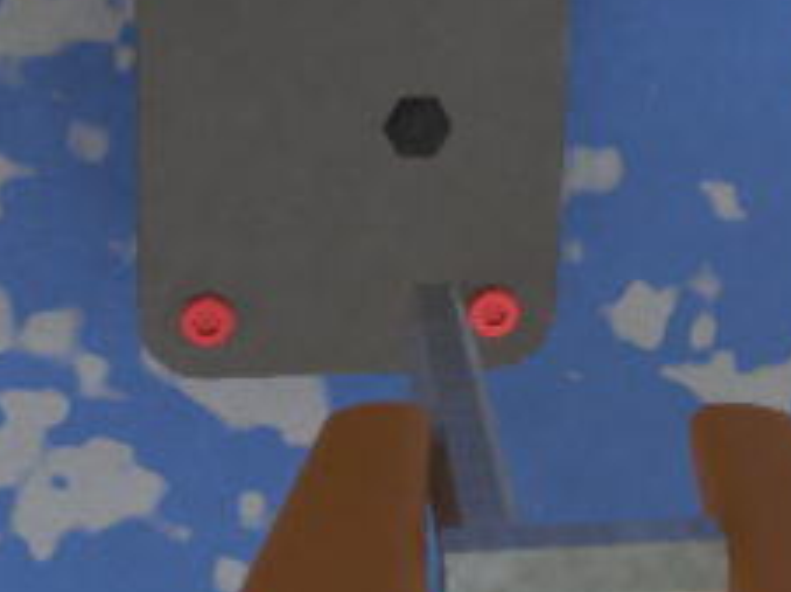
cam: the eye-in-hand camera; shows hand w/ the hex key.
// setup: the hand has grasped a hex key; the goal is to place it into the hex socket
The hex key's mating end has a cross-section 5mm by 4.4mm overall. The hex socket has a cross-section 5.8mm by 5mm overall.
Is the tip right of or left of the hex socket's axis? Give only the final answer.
left
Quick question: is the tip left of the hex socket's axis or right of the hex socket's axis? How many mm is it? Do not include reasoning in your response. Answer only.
4.0 mm left
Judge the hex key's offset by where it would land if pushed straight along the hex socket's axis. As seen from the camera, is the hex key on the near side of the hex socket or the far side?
far
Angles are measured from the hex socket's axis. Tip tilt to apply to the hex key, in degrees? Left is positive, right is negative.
+3°
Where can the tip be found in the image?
(432, 309)
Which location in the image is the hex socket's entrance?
(417, 127)
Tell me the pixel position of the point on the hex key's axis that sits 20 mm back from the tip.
(459, 437)
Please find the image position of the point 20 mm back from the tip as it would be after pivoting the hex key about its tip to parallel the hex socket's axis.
(476, 436)
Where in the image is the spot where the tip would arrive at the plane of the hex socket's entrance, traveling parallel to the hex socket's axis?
(407, 238)
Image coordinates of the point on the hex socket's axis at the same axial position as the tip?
(444, 188)
